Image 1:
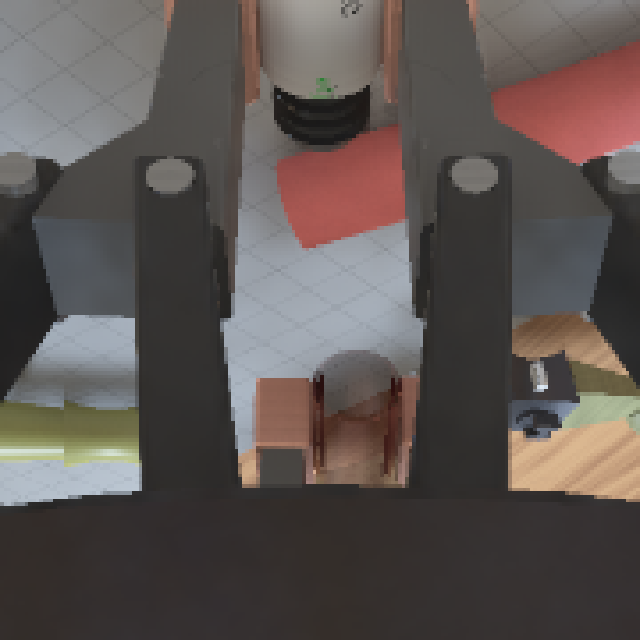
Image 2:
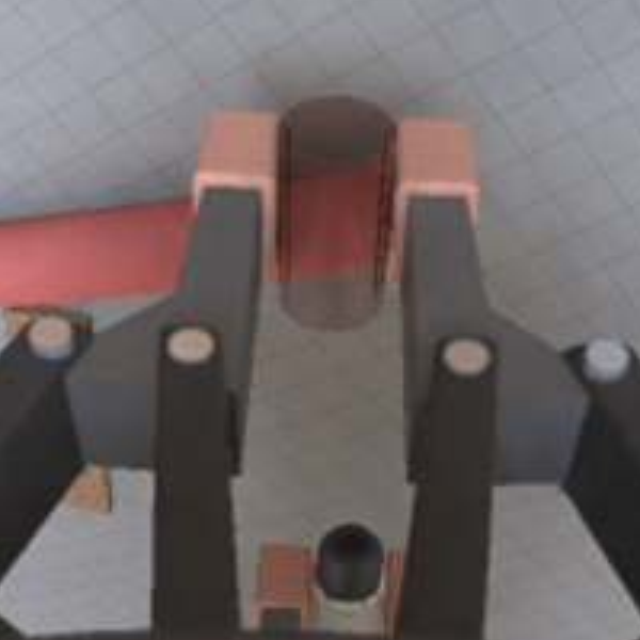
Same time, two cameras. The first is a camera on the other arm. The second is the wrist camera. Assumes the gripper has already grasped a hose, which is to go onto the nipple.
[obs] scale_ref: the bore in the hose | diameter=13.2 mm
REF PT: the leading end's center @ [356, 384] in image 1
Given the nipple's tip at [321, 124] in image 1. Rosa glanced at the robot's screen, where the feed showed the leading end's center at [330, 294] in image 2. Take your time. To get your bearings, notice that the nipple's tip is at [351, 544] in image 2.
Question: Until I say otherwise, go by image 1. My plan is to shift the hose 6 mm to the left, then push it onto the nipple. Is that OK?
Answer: Yes. It's already straight, so go ahead.
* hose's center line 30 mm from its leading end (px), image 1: [354, 459]
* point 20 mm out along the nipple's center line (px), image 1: [322, 216]
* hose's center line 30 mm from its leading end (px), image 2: [337, 131]
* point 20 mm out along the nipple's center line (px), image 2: [355, 487]
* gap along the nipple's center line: 69 mm
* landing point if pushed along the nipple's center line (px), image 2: [321, 543]
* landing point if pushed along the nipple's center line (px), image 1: [364, 123]
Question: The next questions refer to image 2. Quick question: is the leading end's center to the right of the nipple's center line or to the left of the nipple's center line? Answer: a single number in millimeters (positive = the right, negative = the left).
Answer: -6
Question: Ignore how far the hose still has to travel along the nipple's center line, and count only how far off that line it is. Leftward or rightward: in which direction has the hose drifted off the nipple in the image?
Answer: Leftward
